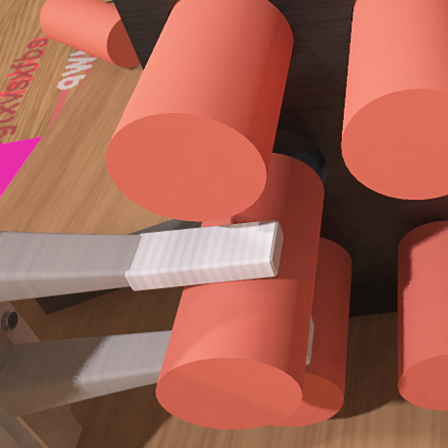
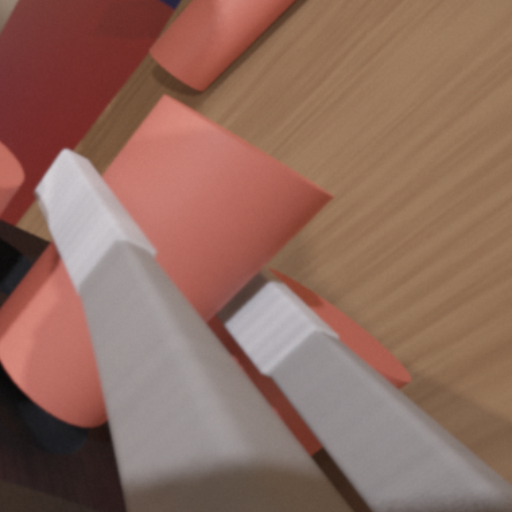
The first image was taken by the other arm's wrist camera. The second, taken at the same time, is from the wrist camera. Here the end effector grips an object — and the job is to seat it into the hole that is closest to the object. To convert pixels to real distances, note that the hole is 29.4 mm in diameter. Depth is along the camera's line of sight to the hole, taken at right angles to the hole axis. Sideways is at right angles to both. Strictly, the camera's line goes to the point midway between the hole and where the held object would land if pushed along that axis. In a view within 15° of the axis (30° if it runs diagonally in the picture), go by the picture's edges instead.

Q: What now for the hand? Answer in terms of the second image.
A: It's lined up and straight, so push it straight in.

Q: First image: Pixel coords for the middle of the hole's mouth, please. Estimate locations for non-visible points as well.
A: (273, 168)

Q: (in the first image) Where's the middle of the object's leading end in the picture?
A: (269, 191)

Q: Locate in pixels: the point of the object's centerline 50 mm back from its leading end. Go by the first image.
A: (235, 369)

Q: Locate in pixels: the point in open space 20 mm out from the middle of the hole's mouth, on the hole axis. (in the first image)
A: (262, 225)

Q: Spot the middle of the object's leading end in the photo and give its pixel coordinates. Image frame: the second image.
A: (51, 360)

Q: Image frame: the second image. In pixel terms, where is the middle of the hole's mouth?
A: (29, 385)

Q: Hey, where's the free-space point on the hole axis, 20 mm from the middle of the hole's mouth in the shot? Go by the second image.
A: (83, 322)

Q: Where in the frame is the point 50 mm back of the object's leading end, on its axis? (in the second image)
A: (219, 169)

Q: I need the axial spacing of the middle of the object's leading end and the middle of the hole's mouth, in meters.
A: 0.008 m

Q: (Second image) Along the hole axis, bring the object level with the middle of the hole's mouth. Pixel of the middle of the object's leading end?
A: (29, 385)

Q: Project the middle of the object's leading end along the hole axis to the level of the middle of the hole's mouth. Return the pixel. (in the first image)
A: (273, 168)
